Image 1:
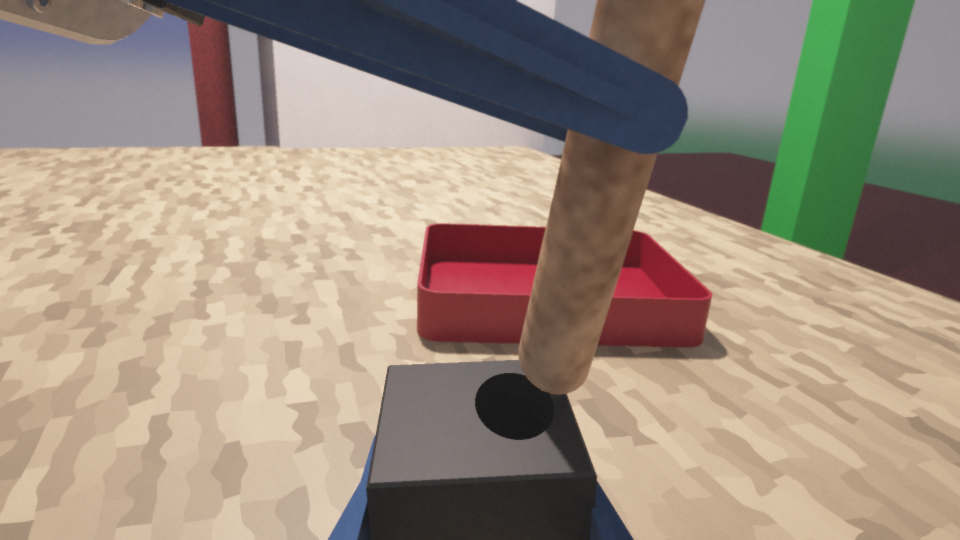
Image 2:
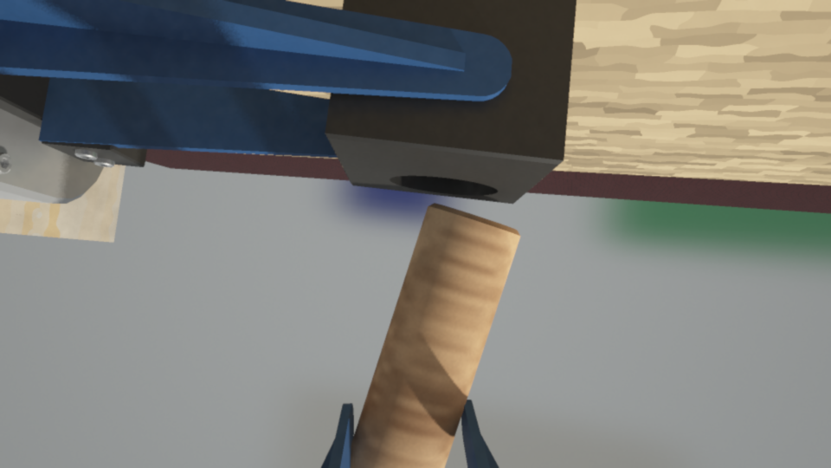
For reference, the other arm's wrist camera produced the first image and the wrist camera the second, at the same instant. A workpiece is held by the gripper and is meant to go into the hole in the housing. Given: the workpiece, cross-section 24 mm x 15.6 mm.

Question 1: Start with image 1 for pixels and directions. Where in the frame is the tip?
(552, 360)

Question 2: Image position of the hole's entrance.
(514, 403)

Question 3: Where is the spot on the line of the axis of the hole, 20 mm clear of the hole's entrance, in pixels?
(514, 314)

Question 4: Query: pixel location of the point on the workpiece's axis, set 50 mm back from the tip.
(612, 138)

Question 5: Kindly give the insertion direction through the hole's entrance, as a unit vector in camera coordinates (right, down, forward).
[0.01, 0.94, 0.35]

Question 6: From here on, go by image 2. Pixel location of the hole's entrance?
(443, 186)

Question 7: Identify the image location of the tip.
(476, 216)

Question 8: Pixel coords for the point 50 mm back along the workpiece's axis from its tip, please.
(412, 412)

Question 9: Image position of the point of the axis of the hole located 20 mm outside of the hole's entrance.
(433, 275)

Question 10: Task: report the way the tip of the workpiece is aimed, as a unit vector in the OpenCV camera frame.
[0.31, -0.95, -0.03]

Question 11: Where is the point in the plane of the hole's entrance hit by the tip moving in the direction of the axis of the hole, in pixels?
(477, 198)

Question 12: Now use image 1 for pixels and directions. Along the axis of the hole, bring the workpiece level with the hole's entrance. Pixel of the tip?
(552, 378)

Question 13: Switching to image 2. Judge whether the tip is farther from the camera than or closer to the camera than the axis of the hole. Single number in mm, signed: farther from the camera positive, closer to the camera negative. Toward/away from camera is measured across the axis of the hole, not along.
10

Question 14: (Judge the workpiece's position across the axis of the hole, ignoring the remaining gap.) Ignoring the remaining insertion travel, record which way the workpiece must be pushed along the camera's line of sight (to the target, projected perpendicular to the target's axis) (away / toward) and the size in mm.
Toward, 10 mm

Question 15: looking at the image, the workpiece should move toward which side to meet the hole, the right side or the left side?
the left side

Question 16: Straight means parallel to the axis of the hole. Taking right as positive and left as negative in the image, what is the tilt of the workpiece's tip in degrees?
12°

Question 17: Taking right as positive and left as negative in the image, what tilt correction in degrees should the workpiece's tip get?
-12°

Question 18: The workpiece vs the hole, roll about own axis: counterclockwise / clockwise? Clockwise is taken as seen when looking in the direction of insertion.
Clockwise

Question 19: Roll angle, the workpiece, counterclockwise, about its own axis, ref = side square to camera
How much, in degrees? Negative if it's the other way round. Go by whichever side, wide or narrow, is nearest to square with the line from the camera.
-17

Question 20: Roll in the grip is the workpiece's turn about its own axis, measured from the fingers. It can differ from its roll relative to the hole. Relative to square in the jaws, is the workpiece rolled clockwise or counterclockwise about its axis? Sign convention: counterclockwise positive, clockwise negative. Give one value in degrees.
-9

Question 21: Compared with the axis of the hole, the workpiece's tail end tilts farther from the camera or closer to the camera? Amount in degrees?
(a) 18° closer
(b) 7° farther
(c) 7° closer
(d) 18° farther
b

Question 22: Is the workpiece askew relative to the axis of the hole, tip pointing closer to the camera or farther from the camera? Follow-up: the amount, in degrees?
Closer, 7°
